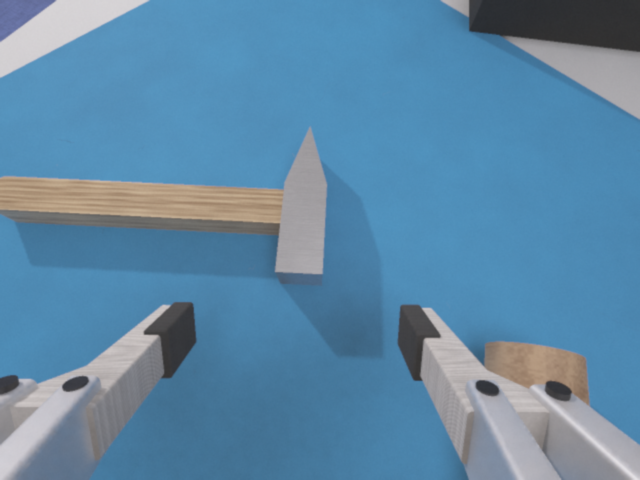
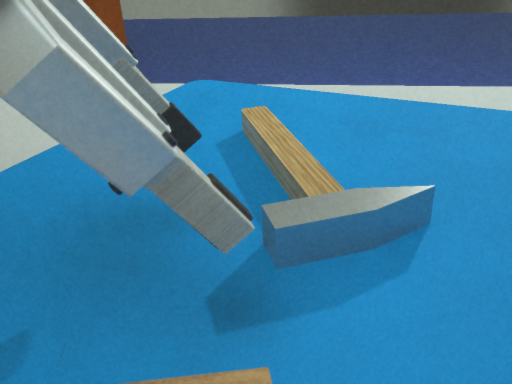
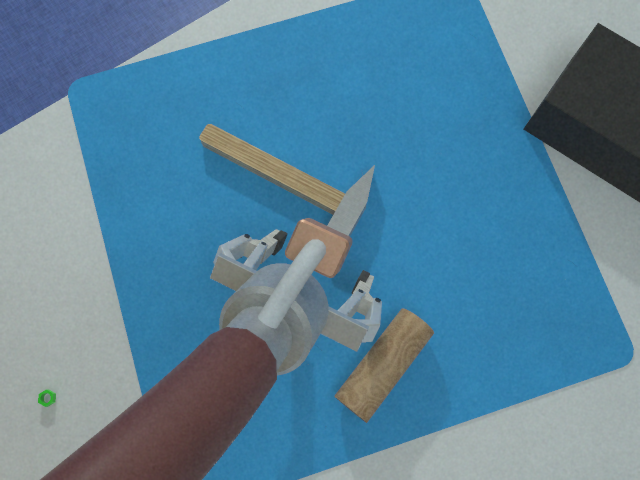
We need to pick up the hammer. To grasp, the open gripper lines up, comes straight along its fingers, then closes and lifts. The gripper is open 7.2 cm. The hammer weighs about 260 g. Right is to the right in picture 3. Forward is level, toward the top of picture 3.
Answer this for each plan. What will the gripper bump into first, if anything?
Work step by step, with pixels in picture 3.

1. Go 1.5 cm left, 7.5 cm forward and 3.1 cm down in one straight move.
Path of the gripper's tip: [321, 259] to [305, 188]
Height above the table: 4.5 cm to 1.4 cm
After 5.3 cm, a finger hits the hammer at [346, 238].
Answer: The hammer
